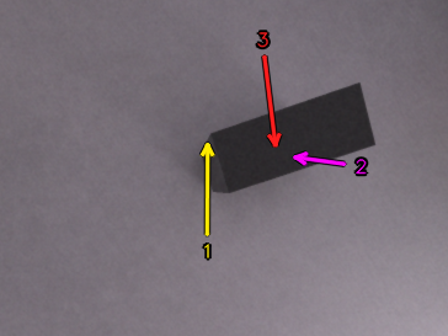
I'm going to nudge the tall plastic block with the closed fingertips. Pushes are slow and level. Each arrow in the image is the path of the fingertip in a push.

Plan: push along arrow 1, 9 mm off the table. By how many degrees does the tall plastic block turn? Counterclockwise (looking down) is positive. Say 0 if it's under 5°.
-41

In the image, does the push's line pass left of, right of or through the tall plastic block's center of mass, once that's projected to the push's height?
Left of it

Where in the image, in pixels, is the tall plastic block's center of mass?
(270, 149)
